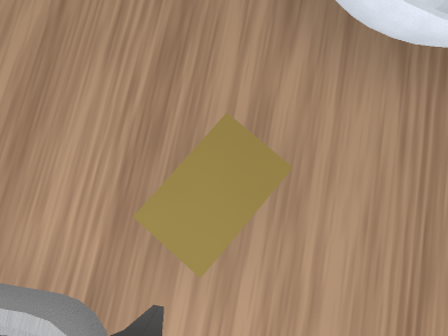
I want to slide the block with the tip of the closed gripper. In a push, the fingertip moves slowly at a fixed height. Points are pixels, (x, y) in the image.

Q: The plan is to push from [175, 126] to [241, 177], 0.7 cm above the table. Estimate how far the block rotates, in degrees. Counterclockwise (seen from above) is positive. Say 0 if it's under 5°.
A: -37
